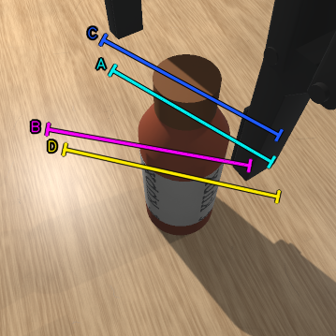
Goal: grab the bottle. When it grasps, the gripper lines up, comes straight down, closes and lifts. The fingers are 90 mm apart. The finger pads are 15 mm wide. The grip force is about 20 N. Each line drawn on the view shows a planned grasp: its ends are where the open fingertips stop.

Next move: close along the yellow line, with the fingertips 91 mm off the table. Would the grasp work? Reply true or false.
false
